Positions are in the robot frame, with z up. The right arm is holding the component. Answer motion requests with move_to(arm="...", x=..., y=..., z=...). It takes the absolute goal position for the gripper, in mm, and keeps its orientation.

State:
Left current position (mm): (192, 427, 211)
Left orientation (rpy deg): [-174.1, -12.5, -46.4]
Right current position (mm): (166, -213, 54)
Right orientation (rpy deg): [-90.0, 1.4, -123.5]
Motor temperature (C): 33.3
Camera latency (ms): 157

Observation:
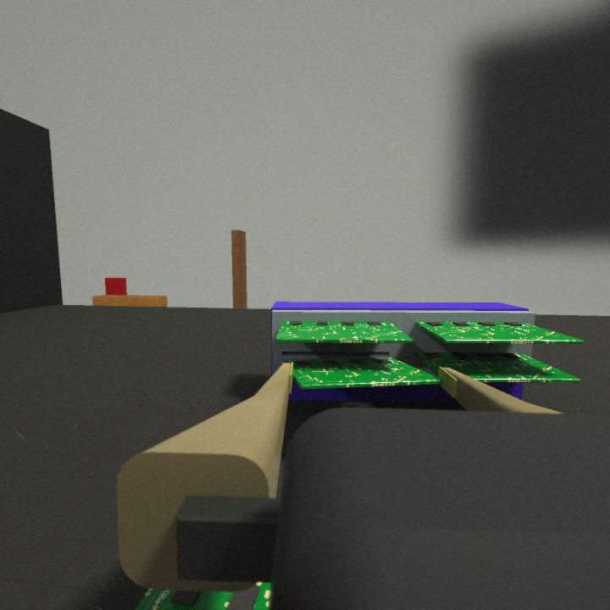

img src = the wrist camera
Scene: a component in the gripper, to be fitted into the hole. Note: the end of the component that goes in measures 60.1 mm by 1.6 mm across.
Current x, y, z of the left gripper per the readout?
(192, 427, 211)
